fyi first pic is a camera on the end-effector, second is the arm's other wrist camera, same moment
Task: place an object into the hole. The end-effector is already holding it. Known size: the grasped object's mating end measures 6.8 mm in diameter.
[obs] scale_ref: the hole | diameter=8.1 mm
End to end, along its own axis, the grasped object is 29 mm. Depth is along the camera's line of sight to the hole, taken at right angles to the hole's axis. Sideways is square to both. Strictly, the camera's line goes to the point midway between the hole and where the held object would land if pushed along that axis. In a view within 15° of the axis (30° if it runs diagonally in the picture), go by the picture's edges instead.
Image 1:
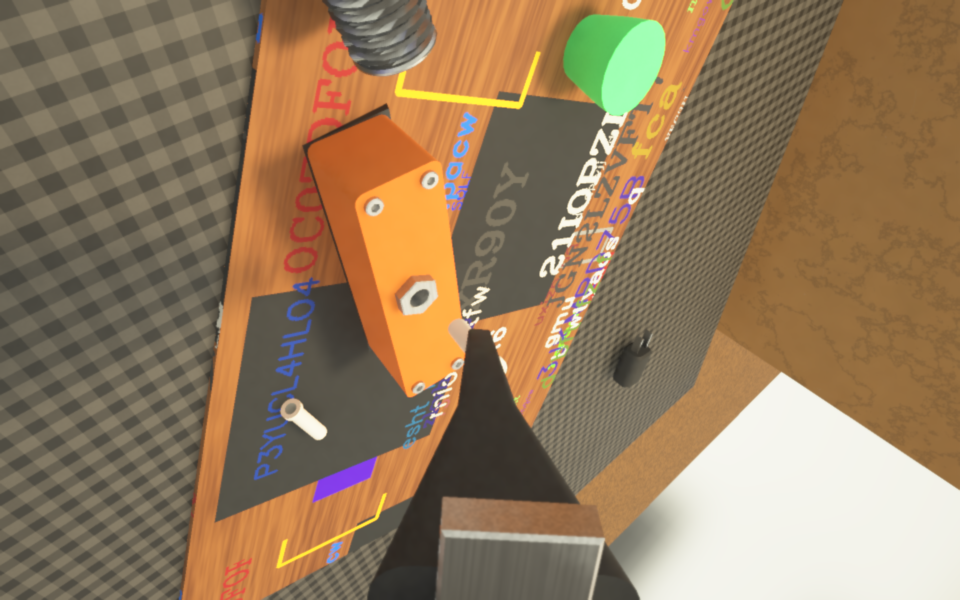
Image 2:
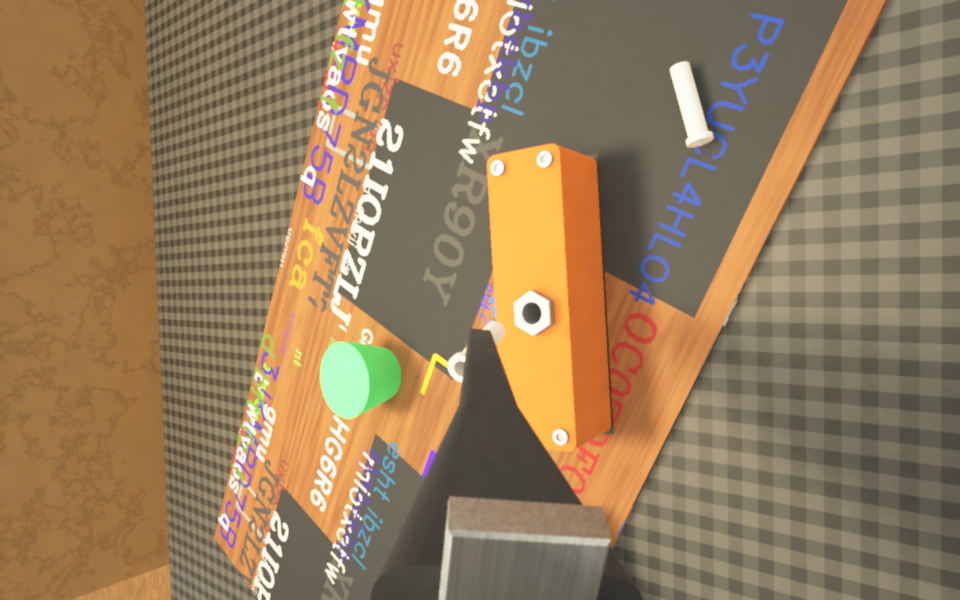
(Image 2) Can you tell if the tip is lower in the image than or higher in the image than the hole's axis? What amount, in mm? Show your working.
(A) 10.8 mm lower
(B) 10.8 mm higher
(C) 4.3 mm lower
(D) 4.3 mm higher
Tip at [495, 330], hole at [531, 313]
Gap along the axis ≈ 22.6 mm
Pushed straight in, it lands at [528, 325]
Its miss has a component of 11.7 px down in the image
Scale that way ≈ 2.72 px/mm
Offset = 11.7 / 2.72 = 4.3 mm
So: C
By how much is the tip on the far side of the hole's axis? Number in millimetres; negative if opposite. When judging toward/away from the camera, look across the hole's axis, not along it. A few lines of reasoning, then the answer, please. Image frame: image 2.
Image 2: tip at [495, 330], hole at [531, 313]
Image 1: tip at [457, 327], hole at [420, 298]
Let g be the gap along the axis, d the offset away from image 2's camera, and s the offset downward in image 2
s ≈ 4.3 mm
In image 2 it looks 12.7 mm out along the axis: 0.49 g + 0.87 d - 0.02 s = 12.7
In image 1 it looks 15.6 mm out along the axis: 0.79 g + 0.15 d - 0.59 s = 15.6
Solving: g = 22.6 mm, d = 2.0 mm
So: 2.0
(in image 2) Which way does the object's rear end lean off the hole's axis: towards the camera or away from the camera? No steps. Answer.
Towards
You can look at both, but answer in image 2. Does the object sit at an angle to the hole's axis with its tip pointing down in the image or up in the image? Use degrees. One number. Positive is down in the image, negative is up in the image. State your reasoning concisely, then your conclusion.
Tip at [495, 330]
20 mm back along its center line: [473, 356]
If it were straight, that would be at [461, 335]
The difference has a component of 21.7 px down in the image
At about 3.22 px/mm, that's 21.7 / 3.22 = 6.7 mm
Its rear end leans asin(6.7 / 20) = 20° that way, so its tip points up in the image
So: -20
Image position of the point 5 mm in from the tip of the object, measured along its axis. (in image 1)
[463, 334]
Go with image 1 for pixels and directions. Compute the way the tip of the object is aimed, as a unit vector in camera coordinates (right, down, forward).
[-0.40, -0.42, 0.82]
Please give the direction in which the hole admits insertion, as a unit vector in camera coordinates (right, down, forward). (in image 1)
[-0.58, -0.59, 0.56]
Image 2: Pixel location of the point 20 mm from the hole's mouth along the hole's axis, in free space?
[502, 316]
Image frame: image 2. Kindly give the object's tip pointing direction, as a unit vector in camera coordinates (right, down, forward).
[0.37, -0.36, 0.86]
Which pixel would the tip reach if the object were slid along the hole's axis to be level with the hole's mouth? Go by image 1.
[422, 288]
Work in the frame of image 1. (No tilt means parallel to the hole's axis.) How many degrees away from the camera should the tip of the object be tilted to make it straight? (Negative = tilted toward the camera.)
-21°
